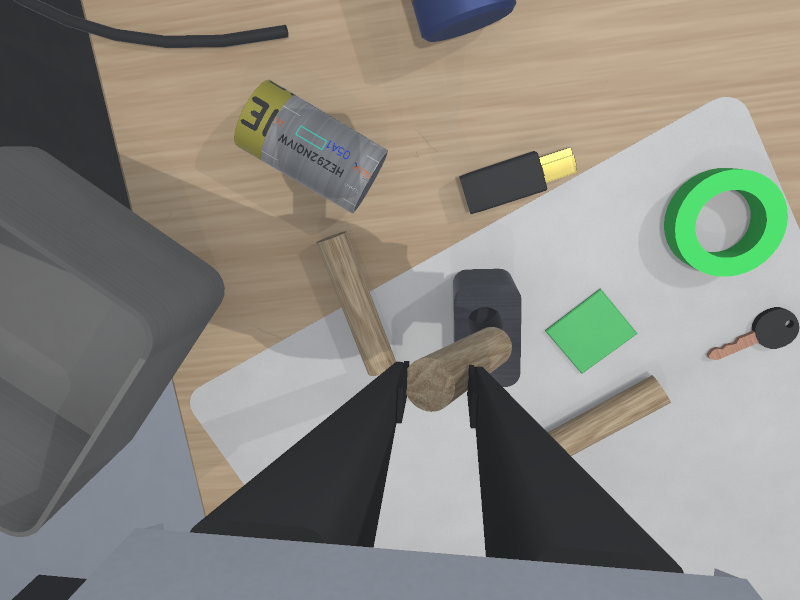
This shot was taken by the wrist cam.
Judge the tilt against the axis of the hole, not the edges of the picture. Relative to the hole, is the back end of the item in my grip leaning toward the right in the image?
No
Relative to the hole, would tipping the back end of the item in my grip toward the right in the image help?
Yes
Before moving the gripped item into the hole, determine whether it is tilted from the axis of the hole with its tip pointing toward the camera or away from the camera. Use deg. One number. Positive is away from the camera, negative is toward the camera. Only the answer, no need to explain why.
15
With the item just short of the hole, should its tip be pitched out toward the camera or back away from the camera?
Out toward the camera
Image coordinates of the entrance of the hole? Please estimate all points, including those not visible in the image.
(484, 324)
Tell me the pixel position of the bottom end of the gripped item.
(492, 346)
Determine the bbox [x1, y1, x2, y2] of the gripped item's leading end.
[473, 326, 511, 365]
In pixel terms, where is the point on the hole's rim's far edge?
(488, 340)
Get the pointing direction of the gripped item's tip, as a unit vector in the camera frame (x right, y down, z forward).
[0.40, -0.08, 0.91]
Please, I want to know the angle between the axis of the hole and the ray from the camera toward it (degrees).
18°
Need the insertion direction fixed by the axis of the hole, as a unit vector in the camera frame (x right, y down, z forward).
[0.07, -0.26, 0.96]
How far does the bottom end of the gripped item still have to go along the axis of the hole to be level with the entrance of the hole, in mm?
29 mm
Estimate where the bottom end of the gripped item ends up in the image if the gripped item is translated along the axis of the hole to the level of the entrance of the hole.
(487, 324)
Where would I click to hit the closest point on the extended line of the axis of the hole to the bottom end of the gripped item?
(489, 346)
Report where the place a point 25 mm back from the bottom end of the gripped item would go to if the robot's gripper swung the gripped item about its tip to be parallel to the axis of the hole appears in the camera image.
(498, 370)
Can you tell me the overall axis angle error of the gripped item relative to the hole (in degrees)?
22°
